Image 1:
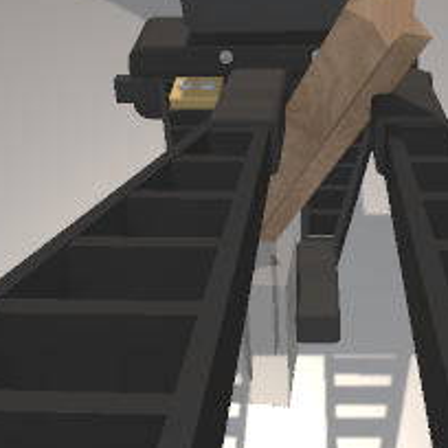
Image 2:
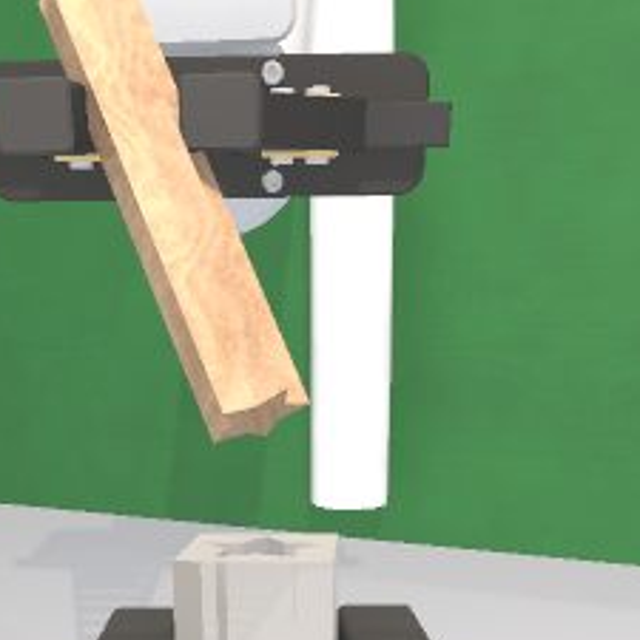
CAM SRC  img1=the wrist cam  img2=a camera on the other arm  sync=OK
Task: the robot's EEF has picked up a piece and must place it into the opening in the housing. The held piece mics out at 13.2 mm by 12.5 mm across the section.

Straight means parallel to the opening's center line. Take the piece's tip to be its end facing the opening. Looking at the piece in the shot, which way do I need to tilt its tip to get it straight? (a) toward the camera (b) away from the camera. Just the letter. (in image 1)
a

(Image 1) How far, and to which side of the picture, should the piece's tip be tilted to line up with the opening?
18° to the right

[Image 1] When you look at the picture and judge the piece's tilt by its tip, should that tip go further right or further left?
The tip should go further right.

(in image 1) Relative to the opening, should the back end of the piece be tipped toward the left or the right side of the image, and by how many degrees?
Toward the left side, 18 degrees

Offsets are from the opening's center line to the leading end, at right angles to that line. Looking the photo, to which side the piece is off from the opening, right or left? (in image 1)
Left

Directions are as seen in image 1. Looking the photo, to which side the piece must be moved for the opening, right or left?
Right

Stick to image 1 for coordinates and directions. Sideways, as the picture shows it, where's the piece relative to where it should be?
Too far left

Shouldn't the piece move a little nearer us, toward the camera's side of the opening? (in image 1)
No
